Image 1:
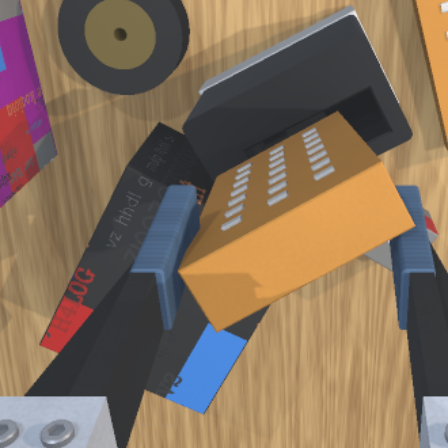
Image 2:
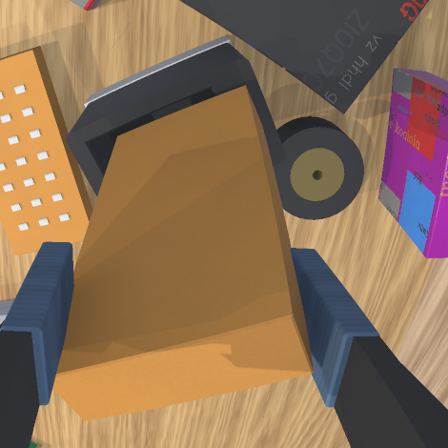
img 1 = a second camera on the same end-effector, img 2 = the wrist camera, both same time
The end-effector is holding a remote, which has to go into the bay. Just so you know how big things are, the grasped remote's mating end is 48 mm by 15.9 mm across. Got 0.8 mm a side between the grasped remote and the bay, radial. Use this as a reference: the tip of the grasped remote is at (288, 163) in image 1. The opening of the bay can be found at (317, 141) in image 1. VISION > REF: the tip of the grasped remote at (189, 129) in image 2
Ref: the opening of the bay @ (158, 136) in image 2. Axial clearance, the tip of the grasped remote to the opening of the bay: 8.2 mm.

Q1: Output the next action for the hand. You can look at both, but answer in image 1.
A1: Swing the remote's back end 2° left and 9° farther from the camera, pivoting on its tip. Move the remote 10.4 mm right and 5.9 mm closer to the camera. Then push it straight in.
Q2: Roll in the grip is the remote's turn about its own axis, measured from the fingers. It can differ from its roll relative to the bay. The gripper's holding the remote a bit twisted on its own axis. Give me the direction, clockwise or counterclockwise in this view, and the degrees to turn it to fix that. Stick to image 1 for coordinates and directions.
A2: Clockwise, 28°
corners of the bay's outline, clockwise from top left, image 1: (245, 151), (369, 88), (390, 131), (269, 191)
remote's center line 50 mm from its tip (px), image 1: (291, 193)
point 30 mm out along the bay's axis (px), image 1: (319, 167)
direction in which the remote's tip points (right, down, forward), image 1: [-0.09, -0.23, 0.97]
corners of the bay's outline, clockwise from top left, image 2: (87, 143), (211, 88), (230, 131), (109, 182)
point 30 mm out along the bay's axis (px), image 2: (156, 163)
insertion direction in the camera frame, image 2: [0.07, -0.56, 0.83]
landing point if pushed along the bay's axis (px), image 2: (188, 123)
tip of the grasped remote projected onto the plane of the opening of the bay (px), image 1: (288, 156)
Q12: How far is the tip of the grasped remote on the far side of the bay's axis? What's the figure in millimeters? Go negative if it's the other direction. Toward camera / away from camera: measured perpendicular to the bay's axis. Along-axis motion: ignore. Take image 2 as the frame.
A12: -4.8
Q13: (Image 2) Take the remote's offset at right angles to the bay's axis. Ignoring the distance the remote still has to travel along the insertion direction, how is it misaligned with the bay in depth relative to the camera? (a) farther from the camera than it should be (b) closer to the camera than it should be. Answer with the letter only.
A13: b
